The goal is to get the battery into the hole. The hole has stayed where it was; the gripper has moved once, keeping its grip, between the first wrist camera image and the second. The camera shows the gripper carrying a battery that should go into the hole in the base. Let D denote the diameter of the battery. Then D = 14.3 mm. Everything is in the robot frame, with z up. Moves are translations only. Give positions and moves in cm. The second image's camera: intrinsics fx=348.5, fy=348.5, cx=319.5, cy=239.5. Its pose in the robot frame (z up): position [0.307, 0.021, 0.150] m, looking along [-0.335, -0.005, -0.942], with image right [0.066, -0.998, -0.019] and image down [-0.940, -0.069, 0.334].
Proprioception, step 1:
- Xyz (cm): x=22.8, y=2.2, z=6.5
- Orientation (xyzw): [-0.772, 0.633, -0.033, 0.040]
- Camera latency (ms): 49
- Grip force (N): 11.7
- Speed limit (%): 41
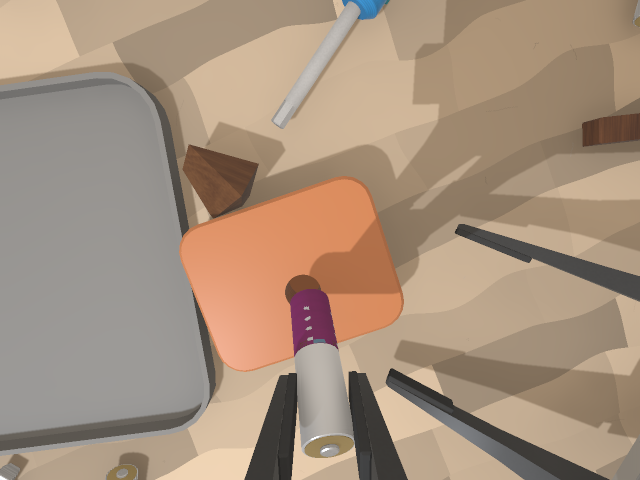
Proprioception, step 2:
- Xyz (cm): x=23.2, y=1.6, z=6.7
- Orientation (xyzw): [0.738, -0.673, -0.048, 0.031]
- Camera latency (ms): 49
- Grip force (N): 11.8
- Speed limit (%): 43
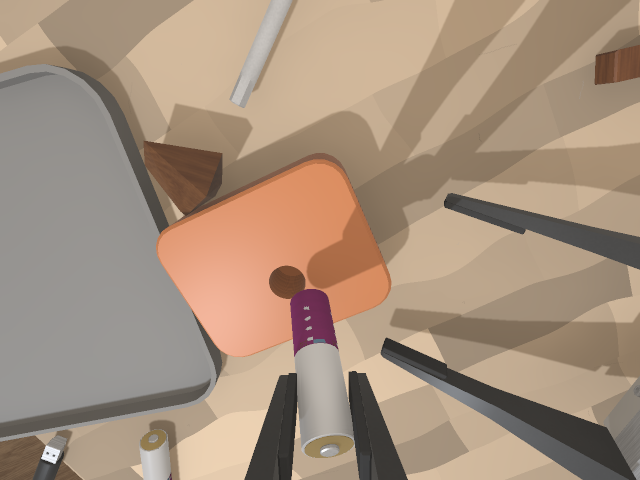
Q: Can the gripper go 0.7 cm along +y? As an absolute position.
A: x=23.2, y=2.3, z=6.7
